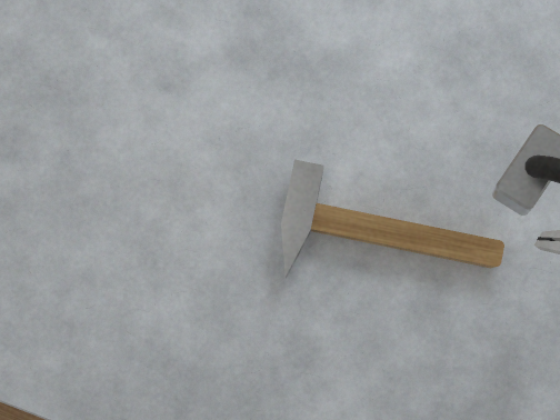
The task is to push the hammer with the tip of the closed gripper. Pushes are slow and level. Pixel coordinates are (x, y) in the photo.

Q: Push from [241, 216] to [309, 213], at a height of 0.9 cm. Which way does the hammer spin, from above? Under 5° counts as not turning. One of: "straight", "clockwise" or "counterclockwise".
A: straight
